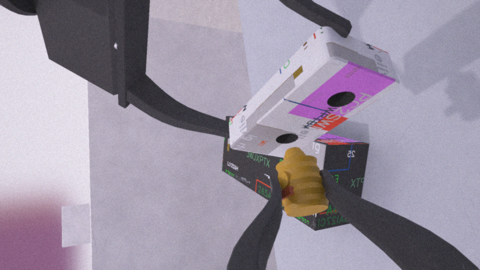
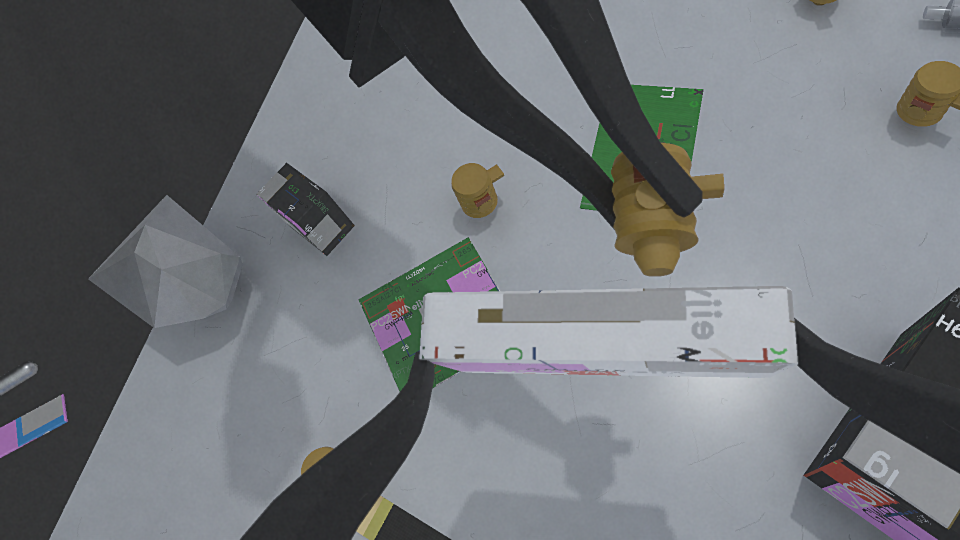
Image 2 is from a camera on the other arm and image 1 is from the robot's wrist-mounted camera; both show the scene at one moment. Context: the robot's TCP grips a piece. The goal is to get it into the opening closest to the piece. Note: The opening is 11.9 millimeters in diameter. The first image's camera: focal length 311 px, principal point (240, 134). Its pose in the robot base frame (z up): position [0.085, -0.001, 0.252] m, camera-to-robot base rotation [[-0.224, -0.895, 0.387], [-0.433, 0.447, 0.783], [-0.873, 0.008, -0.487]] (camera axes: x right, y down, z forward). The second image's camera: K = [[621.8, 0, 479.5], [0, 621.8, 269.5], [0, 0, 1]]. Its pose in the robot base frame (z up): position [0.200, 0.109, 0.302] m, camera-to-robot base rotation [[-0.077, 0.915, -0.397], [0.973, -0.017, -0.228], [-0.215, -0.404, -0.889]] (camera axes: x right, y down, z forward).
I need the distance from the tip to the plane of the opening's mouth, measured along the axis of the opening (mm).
9

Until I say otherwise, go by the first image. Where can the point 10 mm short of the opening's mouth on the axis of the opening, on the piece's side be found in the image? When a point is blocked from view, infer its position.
(289, 155)

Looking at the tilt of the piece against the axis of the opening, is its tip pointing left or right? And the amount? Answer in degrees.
4° left

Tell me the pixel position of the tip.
(292, 150)

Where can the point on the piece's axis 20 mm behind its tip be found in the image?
(301, 187)

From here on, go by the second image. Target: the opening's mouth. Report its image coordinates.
(676, 307)

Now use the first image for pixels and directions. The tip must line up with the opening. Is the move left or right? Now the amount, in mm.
2 mm left

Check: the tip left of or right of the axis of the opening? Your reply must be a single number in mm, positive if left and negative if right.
-2

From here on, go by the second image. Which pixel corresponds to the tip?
(657, 272)

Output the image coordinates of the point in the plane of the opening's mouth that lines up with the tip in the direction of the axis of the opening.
(658, 306)

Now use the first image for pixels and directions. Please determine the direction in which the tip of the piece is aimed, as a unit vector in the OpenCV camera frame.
[-0.13, -0.87, 0.47]

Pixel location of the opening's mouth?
(287, 138)

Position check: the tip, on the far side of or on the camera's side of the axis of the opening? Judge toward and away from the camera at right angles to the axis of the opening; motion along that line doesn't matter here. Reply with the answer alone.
Camera's side

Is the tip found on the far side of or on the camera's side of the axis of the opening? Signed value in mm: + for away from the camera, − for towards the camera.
-4

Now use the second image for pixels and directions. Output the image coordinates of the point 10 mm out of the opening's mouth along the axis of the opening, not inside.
(675, 269)

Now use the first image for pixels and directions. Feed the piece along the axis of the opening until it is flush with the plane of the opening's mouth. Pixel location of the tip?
(290, 134)

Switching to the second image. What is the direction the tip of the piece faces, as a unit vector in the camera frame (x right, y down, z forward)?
[-0.02, 0.95, -0.30]

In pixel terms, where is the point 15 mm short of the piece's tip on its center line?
(654, 218)
